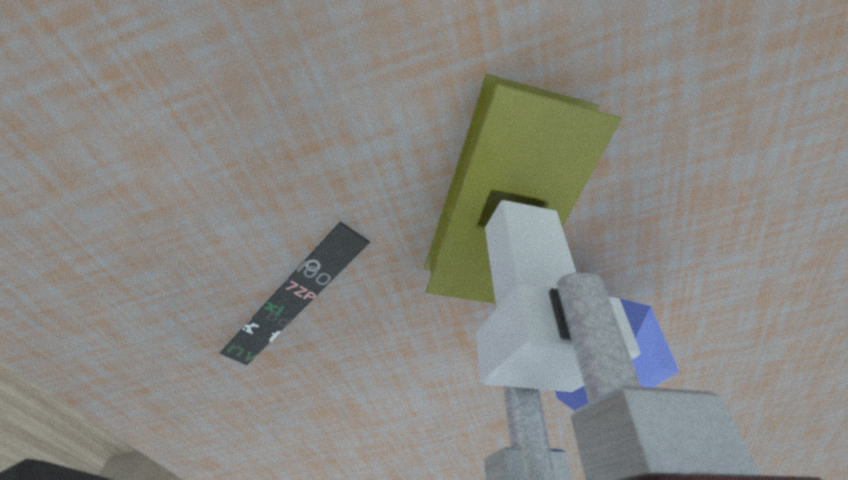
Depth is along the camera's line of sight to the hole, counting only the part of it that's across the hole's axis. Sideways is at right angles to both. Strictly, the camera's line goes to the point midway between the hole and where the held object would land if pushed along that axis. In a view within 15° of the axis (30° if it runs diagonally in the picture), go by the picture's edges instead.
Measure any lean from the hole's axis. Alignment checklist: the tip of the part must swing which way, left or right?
left
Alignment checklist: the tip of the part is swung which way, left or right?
right
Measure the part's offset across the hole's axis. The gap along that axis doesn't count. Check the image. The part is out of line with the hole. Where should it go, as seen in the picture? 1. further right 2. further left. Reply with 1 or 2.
2
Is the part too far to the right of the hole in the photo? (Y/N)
Y
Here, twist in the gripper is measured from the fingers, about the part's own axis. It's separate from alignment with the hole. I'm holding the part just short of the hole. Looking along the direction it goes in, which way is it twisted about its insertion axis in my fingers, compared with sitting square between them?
Clockwise
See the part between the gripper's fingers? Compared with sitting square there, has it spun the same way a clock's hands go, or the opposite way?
It has spun the same way as a clock's hands, by 4°.
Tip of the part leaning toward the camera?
Yes
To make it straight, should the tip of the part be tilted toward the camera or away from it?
The tip should be tilted 13° away from the camera.
